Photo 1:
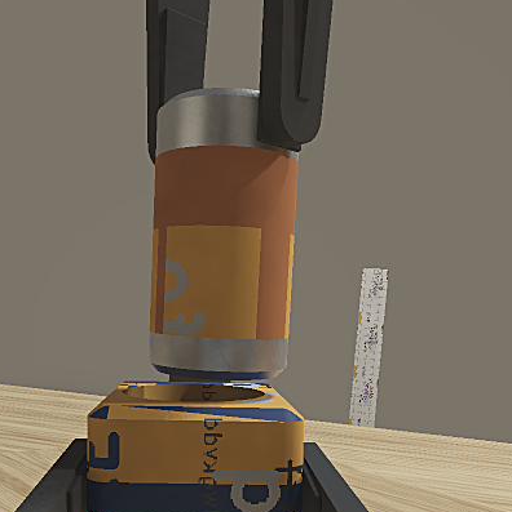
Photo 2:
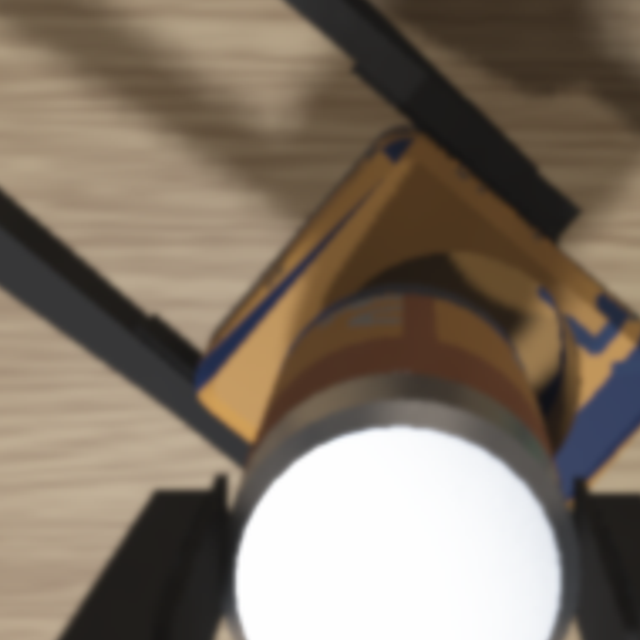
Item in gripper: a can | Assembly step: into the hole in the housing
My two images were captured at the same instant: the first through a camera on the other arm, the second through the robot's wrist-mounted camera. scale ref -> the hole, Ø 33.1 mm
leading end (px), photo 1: (216, 371)
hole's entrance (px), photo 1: (193, 391)
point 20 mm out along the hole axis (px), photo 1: (195, 305)
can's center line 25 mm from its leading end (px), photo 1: (222, 260)
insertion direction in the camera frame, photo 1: [-0.02, 1.00, 0.06]
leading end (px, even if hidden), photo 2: (402, 407)
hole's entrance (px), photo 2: (450, 383)
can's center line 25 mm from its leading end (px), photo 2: (401, 468)
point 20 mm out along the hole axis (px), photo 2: (461, 426)
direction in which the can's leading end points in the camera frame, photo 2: [-0.04, -0.17, 0.98]
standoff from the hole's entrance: 5.1 mm
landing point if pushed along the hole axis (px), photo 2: (401, 396)
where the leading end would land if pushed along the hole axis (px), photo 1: (216, 394)
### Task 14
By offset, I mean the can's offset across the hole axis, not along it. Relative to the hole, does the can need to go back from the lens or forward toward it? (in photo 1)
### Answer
Back from the lens, 3.5 mm.
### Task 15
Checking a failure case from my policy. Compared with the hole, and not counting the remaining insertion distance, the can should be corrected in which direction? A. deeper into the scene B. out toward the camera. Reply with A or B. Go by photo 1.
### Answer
A
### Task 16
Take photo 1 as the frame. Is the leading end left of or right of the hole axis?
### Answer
right
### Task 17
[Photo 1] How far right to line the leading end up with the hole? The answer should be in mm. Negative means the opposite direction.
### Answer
-5.2
